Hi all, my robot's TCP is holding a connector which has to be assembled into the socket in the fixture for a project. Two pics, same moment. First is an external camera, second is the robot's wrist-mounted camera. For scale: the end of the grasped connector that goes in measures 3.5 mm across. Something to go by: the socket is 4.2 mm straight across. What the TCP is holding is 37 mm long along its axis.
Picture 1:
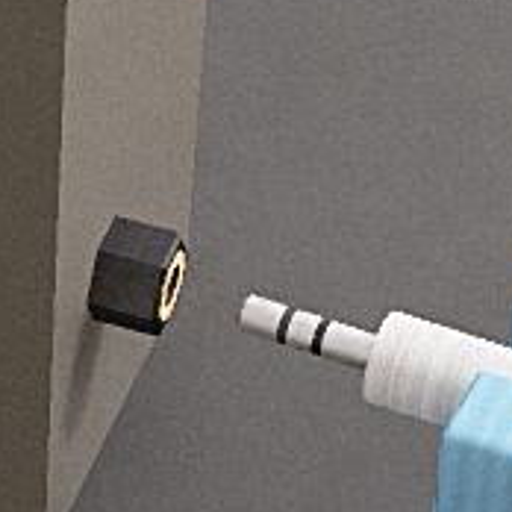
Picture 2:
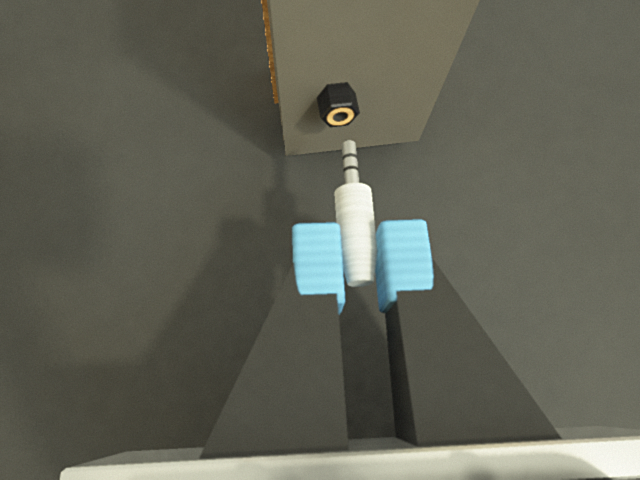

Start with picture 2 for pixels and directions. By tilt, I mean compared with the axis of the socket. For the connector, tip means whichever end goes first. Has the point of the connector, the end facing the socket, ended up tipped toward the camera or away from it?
Away from it

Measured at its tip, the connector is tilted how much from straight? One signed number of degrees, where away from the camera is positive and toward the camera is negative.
+2°

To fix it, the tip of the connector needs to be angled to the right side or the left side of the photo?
It needs to be angled to the left side.

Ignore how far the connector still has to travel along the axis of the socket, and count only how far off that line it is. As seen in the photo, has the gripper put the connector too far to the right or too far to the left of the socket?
It has put it too far to the right.

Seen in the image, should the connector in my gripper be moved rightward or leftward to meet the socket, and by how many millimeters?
Leftward, 1 mm

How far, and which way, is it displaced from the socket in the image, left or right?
1 mm right

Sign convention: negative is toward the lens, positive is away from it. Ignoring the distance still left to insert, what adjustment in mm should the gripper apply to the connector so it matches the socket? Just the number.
-2

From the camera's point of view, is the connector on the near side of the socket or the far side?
The far side.

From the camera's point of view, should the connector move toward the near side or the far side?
Toward the near side.
